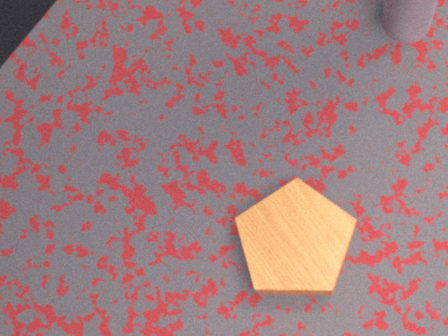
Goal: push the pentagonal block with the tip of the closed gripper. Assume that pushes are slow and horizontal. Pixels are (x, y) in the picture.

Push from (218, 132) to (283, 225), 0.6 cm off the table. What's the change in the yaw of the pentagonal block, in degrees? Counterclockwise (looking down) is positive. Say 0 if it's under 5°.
0
